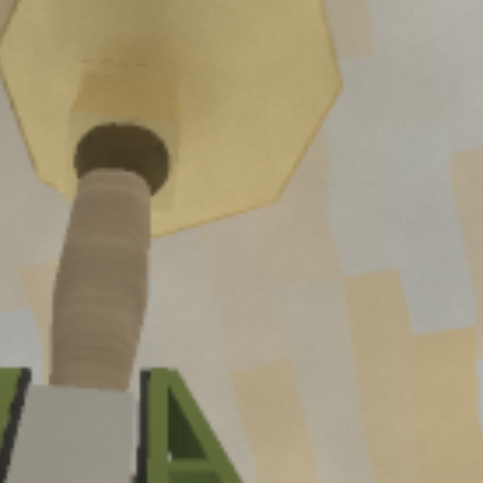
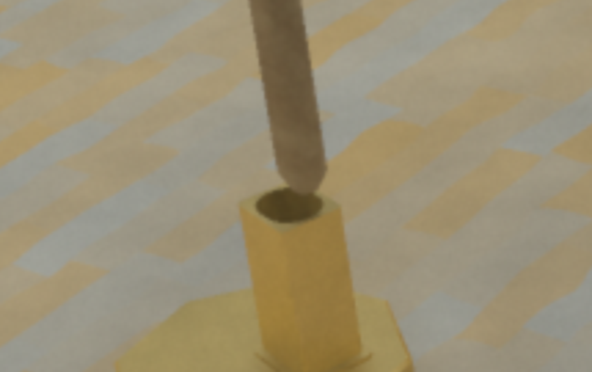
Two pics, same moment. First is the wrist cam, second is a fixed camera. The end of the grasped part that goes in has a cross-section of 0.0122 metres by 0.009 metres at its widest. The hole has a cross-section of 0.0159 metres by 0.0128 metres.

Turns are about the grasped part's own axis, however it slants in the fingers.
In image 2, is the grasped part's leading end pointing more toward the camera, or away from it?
away
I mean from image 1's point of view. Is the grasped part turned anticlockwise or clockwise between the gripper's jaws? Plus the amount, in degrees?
clockwise, 4.8°
